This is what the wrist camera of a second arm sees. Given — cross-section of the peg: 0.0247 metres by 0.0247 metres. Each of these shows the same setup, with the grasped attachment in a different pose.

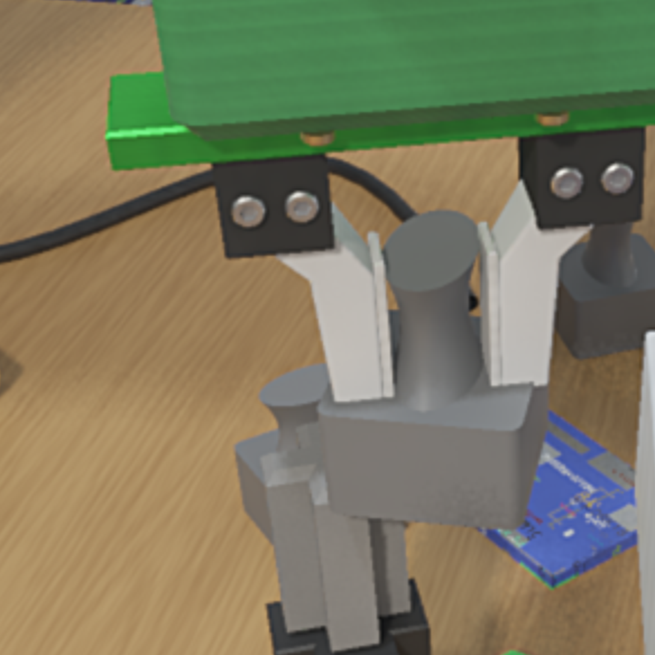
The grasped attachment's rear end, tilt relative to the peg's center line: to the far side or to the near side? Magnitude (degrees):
0.1° to the far side
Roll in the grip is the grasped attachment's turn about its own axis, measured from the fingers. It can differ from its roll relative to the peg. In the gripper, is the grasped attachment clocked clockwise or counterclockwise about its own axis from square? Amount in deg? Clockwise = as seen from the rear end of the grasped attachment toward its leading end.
19.0° clockwise
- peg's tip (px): (328, 452)
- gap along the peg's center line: 0.2 mm

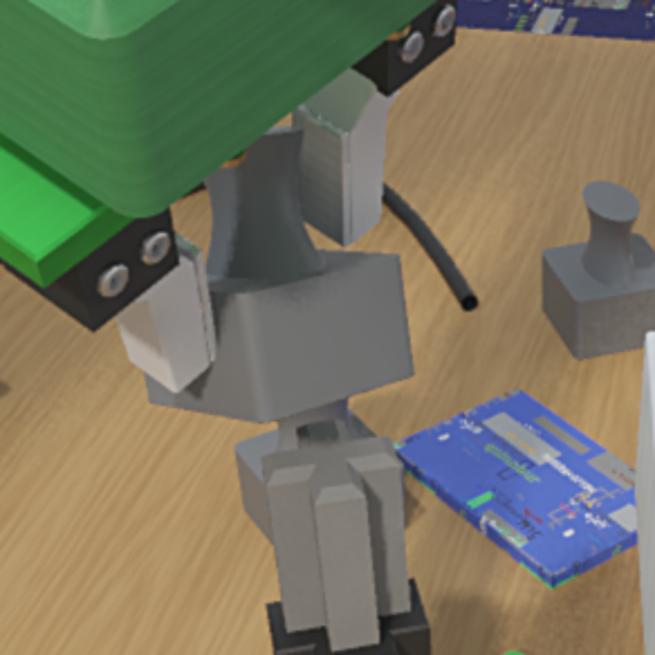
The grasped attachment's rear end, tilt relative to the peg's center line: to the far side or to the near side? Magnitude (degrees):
20.6° to the far side
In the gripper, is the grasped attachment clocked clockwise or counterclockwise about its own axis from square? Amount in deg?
2.1° counterclockwise
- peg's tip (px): (328, 452)
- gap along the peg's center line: 16.4 mm

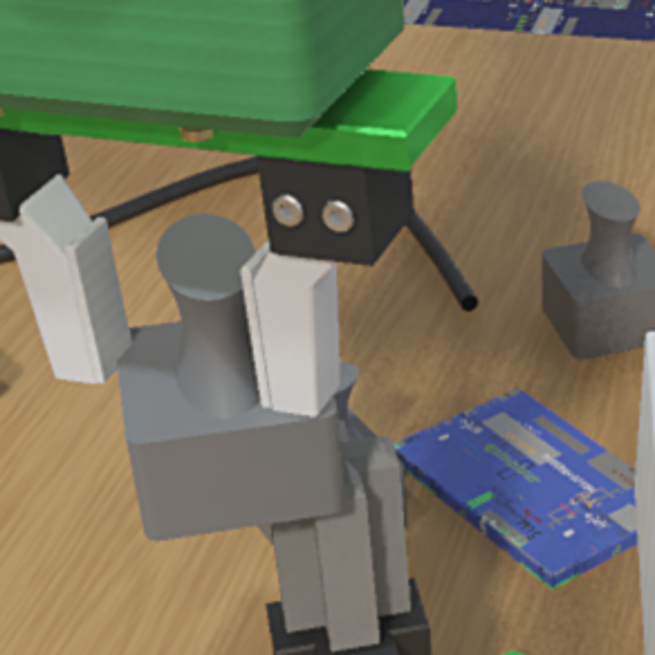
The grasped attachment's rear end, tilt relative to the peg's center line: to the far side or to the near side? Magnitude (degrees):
1.9° to the near side
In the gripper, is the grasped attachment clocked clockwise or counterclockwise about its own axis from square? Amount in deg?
31.4° counterclockwise
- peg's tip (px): (328, 452)
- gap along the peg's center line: 1.0 mm
